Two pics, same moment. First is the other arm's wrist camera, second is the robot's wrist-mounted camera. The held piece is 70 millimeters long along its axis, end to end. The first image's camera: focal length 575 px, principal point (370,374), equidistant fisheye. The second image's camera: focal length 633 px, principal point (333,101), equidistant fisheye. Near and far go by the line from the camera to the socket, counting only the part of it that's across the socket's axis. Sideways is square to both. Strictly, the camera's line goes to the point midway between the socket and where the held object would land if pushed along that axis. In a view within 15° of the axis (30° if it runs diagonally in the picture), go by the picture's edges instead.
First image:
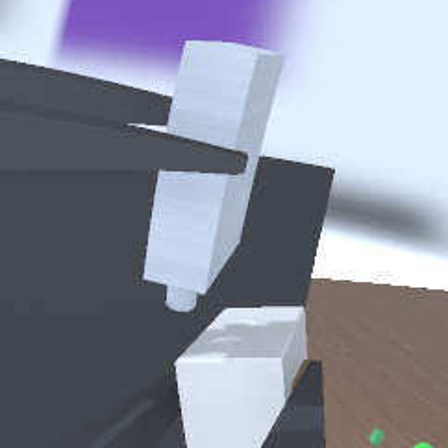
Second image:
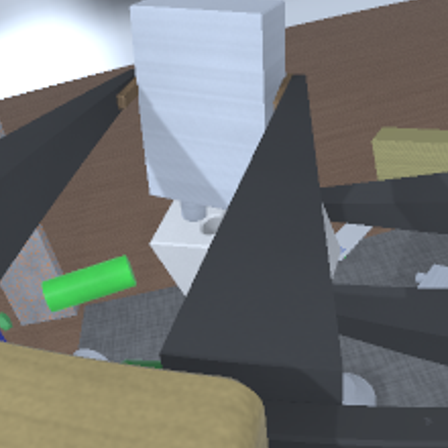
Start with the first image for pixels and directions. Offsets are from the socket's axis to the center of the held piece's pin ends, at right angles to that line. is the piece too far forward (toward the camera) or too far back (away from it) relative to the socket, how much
too far forward, 1.4 mm
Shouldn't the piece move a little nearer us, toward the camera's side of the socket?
No
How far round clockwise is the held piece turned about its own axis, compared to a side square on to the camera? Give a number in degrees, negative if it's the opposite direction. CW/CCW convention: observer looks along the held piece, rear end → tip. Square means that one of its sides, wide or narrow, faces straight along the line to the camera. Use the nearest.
13
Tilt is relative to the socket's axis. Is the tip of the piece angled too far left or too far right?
Too far left
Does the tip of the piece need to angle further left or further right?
Further right
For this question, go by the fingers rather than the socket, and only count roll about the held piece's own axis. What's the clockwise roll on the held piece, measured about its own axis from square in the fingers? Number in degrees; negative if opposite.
12
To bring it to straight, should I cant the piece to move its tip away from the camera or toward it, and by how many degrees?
Tip toward the camera, 16°
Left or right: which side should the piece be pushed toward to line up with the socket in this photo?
right
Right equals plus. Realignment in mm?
11.5 mm
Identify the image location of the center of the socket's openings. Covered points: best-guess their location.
(232,332)
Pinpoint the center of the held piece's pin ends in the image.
(190,291)
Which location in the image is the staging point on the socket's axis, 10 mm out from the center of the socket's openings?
(229,300)
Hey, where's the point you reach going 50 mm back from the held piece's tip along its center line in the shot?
(223,122)
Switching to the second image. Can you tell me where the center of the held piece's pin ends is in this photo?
(221,221)
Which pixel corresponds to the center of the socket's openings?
(235,225)
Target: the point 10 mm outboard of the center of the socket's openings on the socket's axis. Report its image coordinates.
(225,205)
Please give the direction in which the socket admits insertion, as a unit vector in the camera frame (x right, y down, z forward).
[0.26, 0.78, 0.57]
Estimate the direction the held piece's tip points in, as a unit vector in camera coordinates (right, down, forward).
[-0.01, 0.93, 0.38]
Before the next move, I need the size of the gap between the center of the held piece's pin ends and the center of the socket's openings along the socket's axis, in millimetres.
14.0 mm
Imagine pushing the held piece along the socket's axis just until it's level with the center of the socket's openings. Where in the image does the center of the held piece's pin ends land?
(236,249)
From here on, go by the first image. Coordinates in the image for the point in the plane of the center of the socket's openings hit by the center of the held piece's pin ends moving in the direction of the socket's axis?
(194,337)
